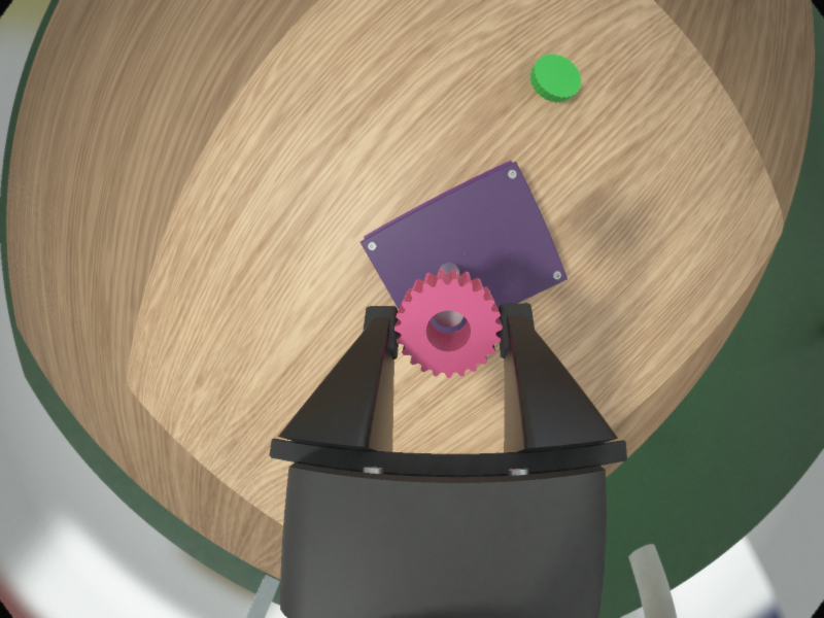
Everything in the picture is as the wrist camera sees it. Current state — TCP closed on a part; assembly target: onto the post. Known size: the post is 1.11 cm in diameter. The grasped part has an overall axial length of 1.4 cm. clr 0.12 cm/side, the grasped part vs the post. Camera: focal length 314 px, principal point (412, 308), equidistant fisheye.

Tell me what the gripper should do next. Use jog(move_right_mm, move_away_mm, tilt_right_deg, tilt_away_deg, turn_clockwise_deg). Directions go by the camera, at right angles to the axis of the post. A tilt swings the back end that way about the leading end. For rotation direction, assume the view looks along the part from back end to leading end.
jog(-0.2, -0.1, 0, 0, 0)
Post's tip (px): (448, 312)
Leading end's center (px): (448, 315)
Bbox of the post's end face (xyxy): [432, 297, 464, 327]
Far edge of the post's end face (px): (447, 327)
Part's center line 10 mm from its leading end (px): (448, 326)
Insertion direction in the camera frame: [0.12, -0.33, 0.94]
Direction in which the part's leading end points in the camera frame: [0.11, -0.33, 0.94]
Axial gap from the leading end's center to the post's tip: 2 mm
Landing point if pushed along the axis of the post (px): (448, 312)
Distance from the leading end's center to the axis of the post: 0 mm
